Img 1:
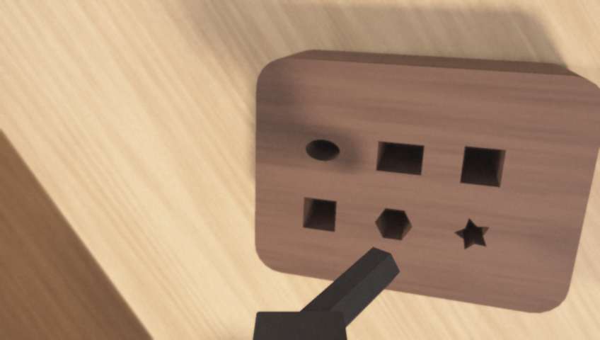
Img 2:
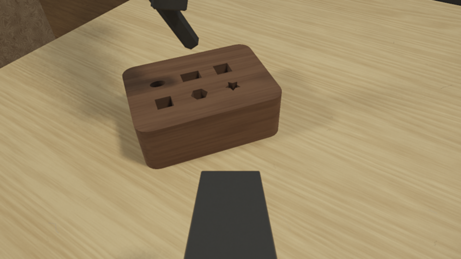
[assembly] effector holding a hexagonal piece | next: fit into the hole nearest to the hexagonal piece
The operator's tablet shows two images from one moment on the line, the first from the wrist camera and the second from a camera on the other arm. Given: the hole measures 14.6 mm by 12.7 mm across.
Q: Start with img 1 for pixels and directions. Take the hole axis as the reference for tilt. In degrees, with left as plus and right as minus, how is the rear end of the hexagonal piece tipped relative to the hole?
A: +23°
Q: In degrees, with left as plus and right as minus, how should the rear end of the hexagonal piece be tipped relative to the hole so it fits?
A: -23°
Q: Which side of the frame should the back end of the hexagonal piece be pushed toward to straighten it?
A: Right
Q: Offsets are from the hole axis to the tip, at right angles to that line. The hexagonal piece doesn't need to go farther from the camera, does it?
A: Yes, it does.
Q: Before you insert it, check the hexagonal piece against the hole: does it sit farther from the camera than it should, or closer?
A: Closer
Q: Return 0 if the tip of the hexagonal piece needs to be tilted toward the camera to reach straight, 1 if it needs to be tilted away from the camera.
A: 1
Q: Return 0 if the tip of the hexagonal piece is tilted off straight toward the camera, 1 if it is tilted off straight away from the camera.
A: 0
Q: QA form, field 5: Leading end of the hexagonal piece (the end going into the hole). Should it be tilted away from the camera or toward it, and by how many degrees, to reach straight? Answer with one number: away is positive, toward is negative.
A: 14°
